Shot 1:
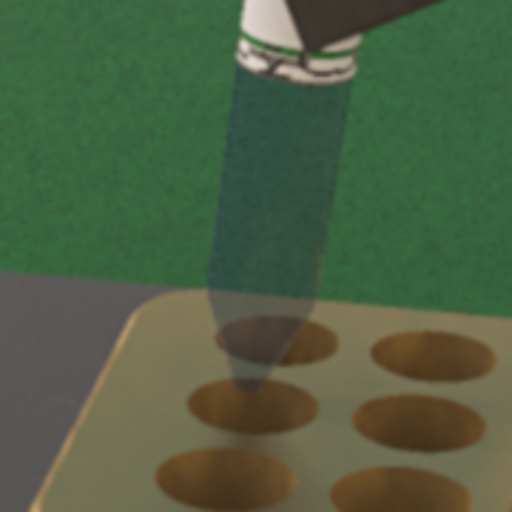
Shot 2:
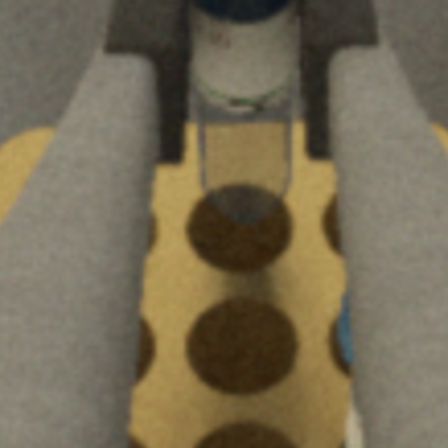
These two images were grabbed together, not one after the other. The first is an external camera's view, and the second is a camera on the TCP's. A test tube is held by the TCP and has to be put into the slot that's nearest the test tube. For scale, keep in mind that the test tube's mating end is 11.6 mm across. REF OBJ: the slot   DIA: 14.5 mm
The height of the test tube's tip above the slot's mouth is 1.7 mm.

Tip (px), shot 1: [247, 386]
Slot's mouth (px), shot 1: [253, 405]
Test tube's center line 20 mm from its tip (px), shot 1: [274, 208]
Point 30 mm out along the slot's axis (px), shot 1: [269, 130]
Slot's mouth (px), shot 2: [239, 227]
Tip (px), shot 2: [246, 214]
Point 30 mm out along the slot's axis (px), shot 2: [231, 89]
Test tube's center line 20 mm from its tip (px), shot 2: [245, 136]
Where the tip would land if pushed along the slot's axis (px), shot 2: [246, 221]
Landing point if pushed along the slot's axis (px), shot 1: [246, 401]
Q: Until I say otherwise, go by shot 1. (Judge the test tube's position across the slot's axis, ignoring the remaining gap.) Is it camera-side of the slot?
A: No.
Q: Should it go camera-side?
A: Yes.
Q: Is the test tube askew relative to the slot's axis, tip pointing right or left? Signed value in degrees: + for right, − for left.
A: -5
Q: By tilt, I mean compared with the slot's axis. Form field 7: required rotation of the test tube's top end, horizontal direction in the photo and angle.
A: Left, 5°
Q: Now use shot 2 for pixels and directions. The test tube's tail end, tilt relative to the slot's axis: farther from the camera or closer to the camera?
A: Closer
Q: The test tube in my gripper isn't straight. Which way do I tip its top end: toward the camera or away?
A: Away from the camera.
